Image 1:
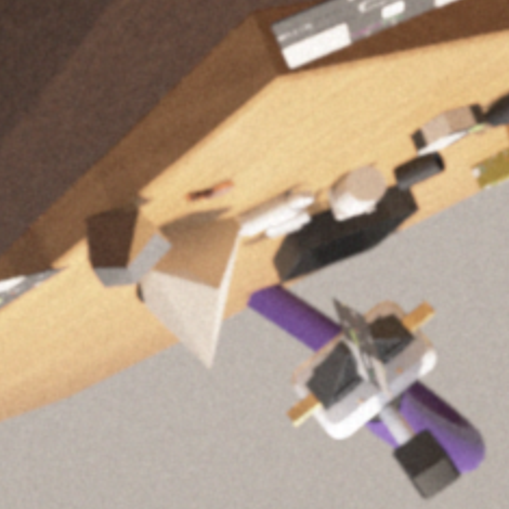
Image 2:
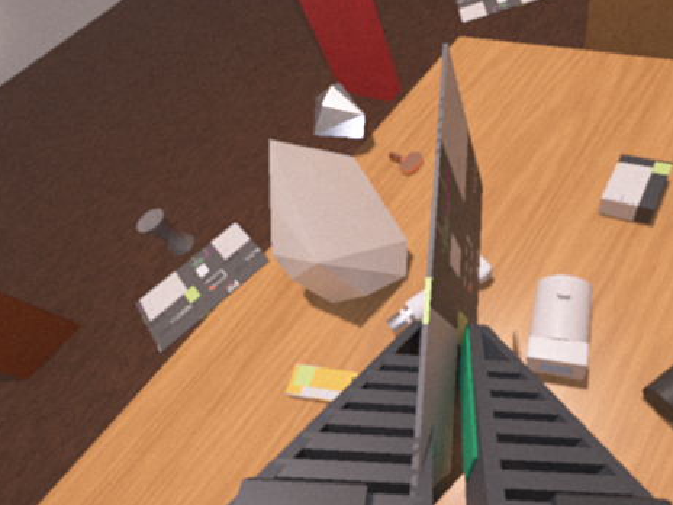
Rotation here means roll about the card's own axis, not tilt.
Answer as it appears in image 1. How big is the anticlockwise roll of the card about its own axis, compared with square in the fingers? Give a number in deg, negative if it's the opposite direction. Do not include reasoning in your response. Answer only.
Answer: -18
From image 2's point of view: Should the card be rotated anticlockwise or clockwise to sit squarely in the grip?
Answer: Clockwise
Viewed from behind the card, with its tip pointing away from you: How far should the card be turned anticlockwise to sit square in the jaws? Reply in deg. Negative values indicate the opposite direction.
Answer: -18
